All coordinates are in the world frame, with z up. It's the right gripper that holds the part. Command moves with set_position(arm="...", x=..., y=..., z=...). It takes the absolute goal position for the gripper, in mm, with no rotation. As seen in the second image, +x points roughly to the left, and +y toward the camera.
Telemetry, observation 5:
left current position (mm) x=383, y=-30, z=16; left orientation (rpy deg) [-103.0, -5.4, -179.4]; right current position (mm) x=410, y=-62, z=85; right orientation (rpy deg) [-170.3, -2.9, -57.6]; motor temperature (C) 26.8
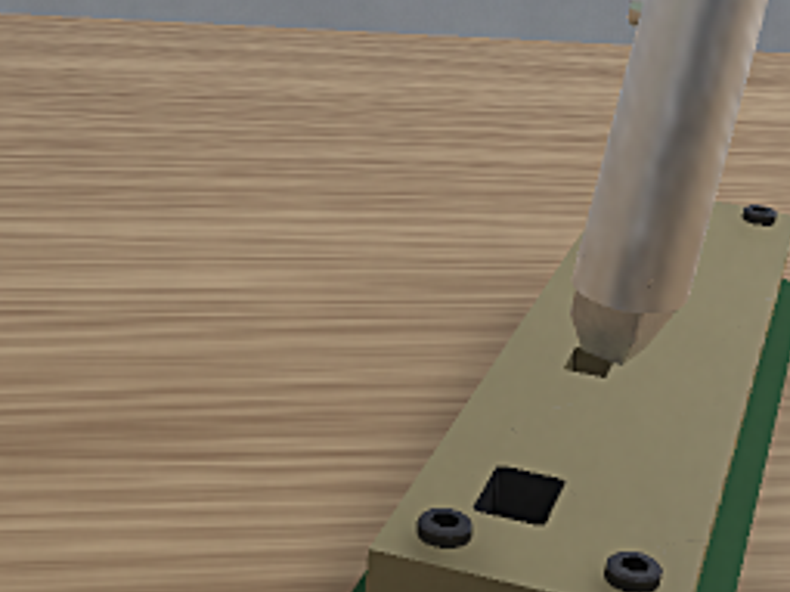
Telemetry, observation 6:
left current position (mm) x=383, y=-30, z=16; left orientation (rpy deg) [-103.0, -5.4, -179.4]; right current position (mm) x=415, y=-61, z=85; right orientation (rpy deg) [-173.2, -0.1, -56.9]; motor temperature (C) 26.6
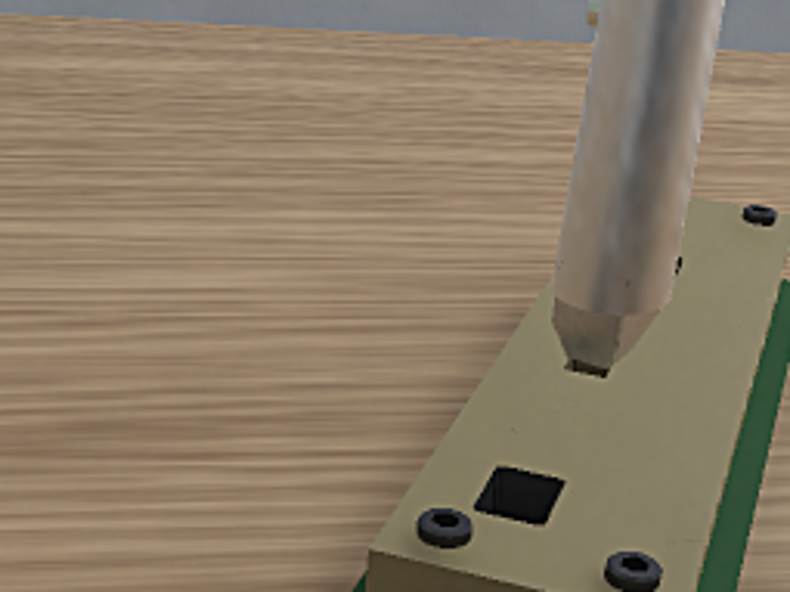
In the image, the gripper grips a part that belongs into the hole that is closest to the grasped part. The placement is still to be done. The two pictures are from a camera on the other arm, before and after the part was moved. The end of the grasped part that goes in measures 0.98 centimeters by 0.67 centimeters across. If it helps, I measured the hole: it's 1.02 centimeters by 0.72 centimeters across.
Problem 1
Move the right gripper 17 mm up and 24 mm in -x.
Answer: set_position(arm="right", x=391, y=-61, z=102)
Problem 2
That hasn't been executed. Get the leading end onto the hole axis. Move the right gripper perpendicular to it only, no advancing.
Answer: set_position(arm="right", x=420, y=-62, z=85)
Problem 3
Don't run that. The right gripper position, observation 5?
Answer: x=410, y=-62, z=85
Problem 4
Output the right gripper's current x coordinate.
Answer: 415 mm
